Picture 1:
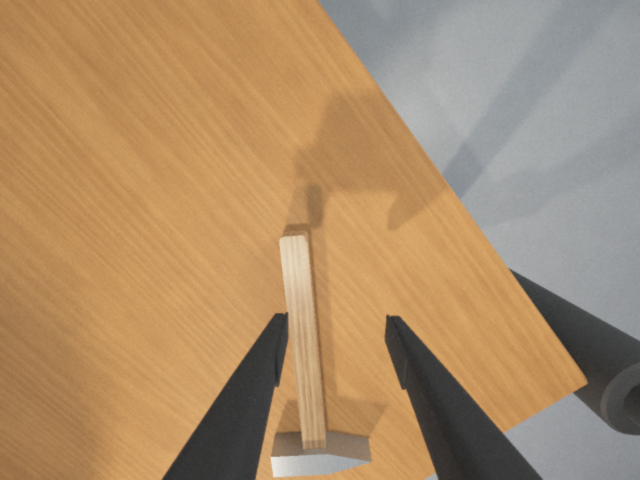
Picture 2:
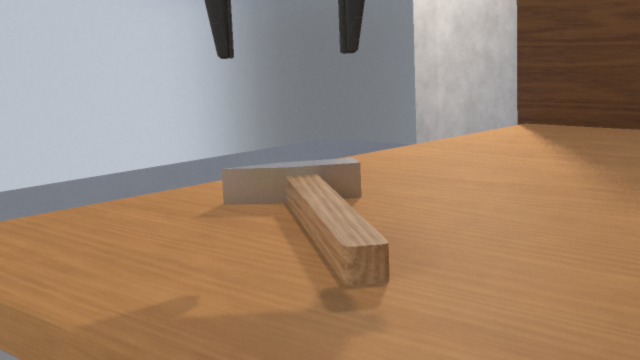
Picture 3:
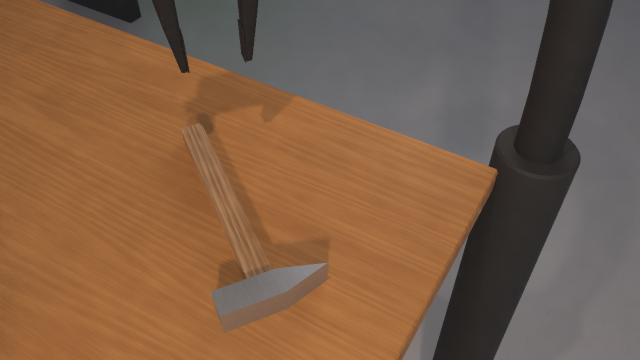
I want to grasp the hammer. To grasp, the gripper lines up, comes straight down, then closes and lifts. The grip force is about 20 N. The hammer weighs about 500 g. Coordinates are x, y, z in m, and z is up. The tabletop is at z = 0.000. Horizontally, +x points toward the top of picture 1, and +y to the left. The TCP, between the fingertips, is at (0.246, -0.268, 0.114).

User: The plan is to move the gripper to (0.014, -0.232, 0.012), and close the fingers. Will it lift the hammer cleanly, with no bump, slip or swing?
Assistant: No
